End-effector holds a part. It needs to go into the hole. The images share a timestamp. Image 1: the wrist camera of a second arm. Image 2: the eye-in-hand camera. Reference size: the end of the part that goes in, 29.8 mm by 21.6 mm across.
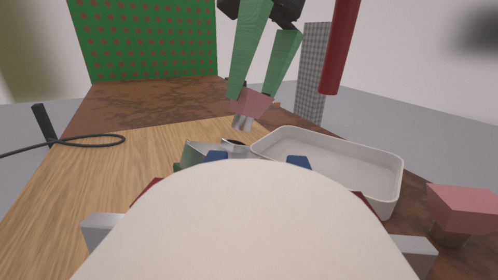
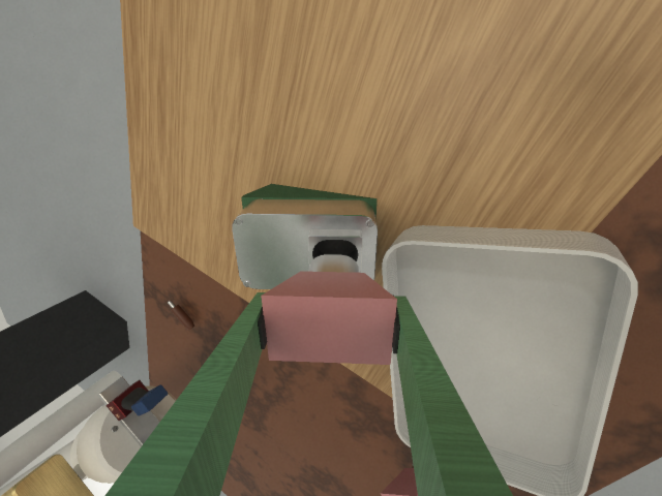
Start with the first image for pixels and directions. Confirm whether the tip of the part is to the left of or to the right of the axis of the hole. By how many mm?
0.0 mm
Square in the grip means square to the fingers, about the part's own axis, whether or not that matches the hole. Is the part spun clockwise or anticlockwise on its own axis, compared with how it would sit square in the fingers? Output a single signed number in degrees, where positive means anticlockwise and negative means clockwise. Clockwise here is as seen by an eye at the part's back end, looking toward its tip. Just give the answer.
0
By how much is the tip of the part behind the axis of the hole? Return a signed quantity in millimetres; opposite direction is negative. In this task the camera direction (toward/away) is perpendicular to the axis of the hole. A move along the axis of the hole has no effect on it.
0.0
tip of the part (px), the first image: [240, 129]
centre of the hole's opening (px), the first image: [236, 142]
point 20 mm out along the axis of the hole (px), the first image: [240, 128]
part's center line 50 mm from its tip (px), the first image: [251, 94]
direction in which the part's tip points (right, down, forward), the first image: [-0.31, 0.94, 0.15]
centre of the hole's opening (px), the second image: [335, 254]
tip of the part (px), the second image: [333, 269]
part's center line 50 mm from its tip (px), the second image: [329, 324]
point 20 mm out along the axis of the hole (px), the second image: [333, 270]
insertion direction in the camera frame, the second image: [0.06, -0.44, 0.90]
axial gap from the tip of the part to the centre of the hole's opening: 19.3 mm
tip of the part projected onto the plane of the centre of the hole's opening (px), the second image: [335, 254]
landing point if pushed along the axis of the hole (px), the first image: [236, 142]
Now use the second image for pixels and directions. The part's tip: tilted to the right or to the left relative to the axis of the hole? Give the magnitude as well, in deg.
0 deg
